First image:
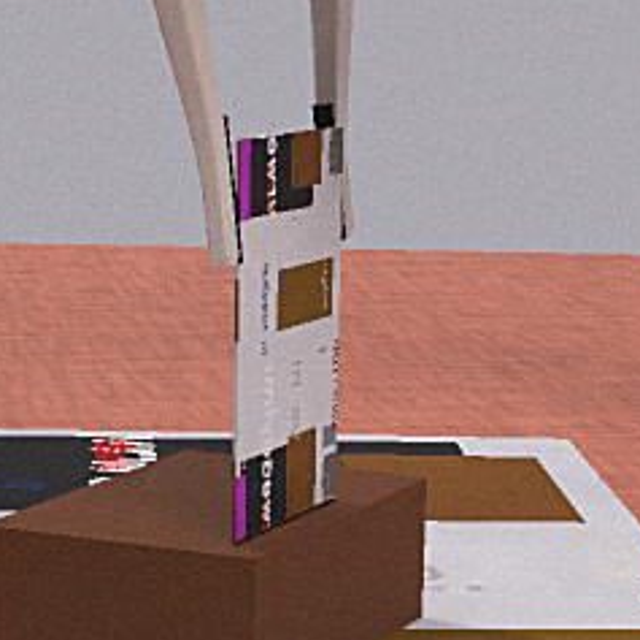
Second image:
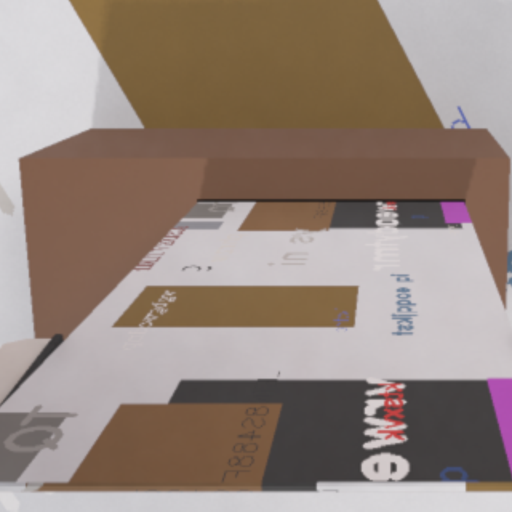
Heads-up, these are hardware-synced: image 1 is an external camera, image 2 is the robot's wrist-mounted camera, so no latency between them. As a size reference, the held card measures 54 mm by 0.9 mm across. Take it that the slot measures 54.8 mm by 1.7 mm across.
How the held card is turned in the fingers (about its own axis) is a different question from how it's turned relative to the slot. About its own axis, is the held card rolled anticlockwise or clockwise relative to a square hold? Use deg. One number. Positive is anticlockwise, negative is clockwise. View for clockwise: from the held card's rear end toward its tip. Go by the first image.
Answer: 0

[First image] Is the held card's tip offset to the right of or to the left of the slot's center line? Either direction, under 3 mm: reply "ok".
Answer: ok

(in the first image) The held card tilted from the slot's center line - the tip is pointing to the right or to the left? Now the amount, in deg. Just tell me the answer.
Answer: 0°
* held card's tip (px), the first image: [285, 518]
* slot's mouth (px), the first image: [285, 521]
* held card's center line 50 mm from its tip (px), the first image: [289, 297]
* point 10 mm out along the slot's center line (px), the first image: [286, 478]
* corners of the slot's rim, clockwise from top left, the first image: [230, 544], [329, 499], [336, 500], [237, 545]
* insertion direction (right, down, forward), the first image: [-0.06, 0.97, 0.25]
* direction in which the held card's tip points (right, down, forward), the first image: [-0.06, 0.97, 0.25]
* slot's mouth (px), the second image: [331, 203]
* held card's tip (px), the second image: [331, 204]
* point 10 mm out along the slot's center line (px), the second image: [327, 217]
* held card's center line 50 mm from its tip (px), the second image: [301, 307]
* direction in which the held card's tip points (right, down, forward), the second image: [0.00, -0.17, 0.99]
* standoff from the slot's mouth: 0.8 mm
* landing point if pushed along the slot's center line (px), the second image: [331, 203]
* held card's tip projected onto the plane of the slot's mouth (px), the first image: [285, 521]
